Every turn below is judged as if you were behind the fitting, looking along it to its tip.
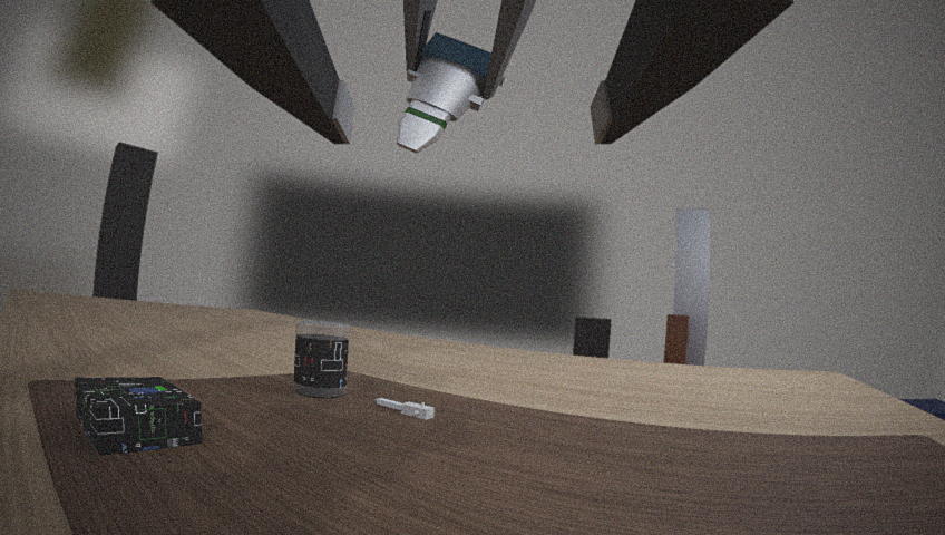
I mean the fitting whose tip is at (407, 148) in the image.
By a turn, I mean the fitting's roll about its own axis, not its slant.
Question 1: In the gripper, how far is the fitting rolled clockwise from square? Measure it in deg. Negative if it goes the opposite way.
-9
